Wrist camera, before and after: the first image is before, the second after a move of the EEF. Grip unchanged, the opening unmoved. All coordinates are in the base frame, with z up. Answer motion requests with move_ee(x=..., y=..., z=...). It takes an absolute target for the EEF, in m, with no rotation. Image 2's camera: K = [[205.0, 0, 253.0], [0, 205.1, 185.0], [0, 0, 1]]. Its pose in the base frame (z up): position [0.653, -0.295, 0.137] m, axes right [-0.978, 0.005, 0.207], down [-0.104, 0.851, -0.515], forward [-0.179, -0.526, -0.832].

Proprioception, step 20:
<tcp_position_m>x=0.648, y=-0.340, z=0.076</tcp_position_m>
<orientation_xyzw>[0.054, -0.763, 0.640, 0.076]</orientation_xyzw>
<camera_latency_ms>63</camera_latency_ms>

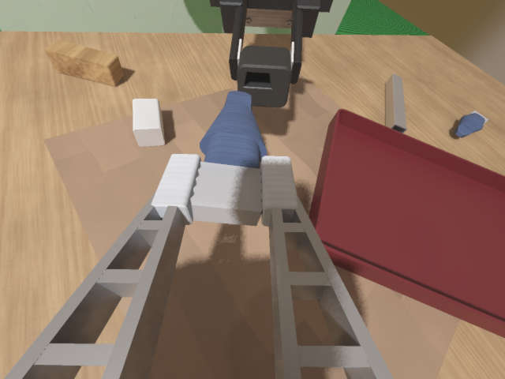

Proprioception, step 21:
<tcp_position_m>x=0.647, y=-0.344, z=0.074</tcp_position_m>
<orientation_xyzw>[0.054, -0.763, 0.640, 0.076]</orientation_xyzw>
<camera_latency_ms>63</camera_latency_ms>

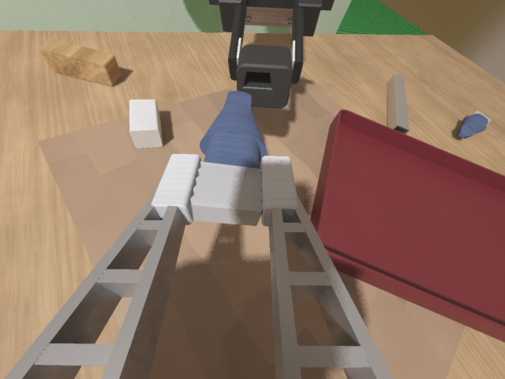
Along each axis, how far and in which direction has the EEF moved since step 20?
x=-0.001, y=-0.004, z=-0.002
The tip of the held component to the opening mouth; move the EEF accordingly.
move_ee(x=0.638, y=-0.349, z=0.081)
